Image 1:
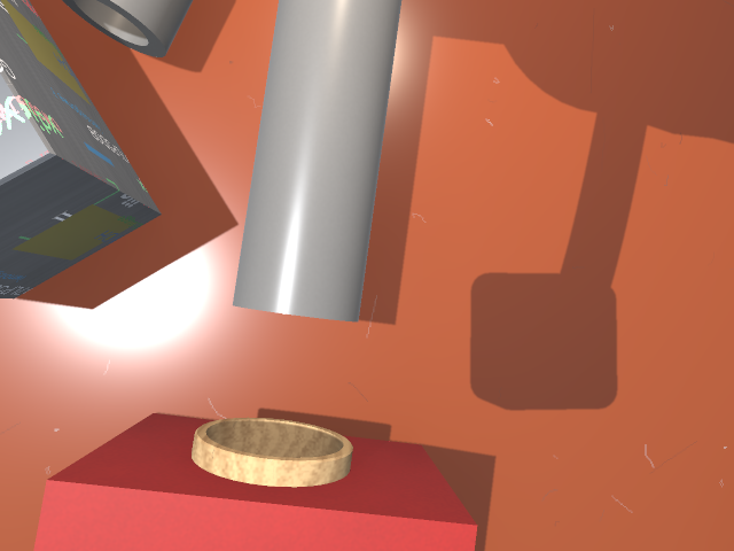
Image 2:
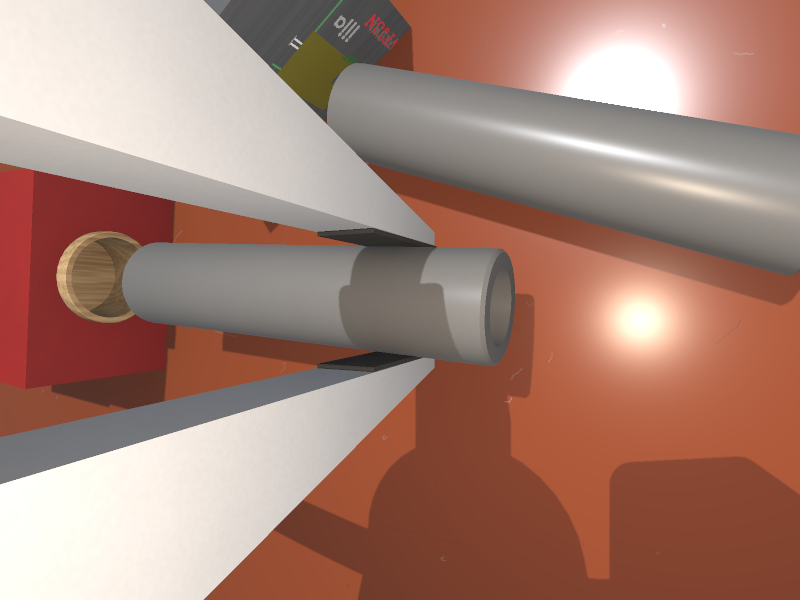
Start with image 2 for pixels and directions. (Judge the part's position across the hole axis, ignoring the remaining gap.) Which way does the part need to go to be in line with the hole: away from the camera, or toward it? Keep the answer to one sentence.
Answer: It needs to go away from the camera.
